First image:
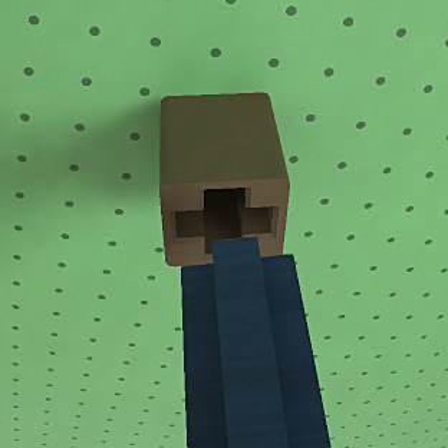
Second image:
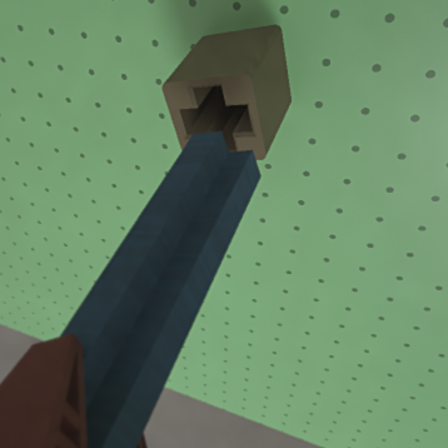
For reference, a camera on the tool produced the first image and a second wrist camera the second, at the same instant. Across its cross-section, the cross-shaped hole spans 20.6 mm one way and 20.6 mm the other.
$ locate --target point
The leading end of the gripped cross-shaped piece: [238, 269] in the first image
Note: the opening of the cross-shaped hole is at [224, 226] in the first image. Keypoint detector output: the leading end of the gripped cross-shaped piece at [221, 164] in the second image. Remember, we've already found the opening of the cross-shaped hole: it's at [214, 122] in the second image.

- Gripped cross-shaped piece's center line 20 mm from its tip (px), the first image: [248, 363]
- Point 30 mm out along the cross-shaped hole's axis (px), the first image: [236, 345]
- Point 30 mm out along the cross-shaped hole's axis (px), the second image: [172, 188]
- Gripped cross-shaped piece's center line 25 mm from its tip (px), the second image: [183, 231]
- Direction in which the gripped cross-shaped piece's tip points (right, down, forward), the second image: [0.41, -0.69, 0.60]
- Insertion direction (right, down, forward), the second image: [0.41, -0.69, 0.60]
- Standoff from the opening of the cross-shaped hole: 18.9 mm
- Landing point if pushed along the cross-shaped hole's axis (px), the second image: [243, 123]
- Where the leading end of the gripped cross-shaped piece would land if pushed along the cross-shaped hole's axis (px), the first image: [229, 197]
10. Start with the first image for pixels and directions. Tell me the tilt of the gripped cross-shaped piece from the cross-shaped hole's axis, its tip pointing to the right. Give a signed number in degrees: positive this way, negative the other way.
0
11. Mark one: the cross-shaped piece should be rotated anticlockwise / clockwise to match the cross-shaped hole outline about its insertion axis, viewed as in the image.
clockwise
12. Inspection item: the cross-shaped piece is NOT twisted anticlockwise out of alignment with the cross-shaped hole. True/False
False
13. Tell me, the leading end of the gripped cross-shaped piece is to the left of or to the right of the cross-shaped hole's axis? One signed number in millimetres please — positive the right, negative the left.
+1.7
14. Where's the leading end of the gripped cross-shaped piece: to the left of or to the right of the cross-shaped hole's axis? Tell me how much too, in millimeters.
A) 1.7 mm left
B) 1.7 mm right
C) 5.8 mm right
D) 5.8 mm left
B
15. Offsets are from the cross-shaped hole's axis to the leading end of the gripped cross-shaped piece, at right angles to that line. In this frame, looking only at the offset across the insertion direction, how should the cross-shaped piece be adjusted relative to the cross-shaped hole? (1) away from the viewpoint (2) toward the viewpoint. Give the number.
1
